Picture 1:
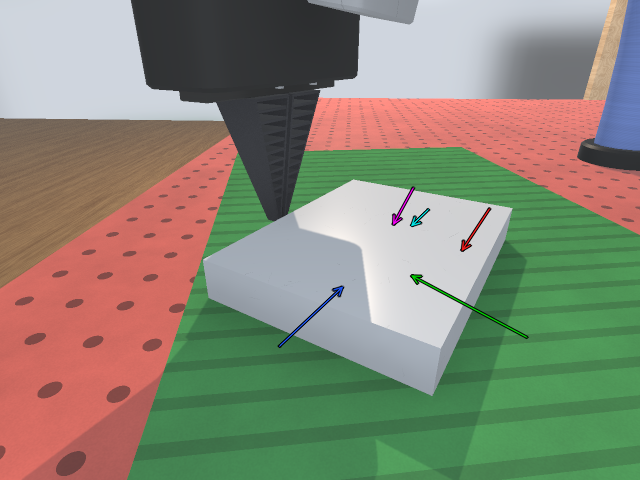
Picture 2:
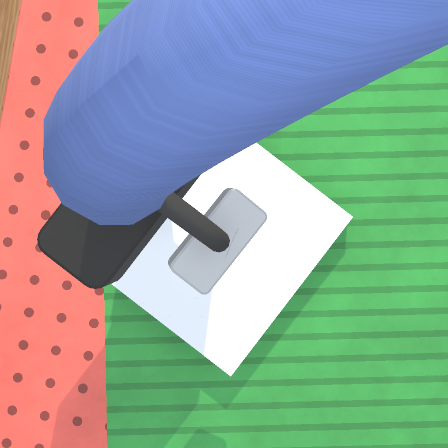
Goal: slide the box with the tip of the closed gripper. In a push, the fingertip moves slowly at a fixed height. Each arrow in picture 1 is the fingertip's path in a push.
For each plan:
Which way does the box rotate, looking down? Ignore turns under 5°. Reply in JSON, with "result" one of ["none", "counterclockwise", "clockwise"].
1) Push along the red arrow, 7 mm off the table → {"result": "clockwise"}
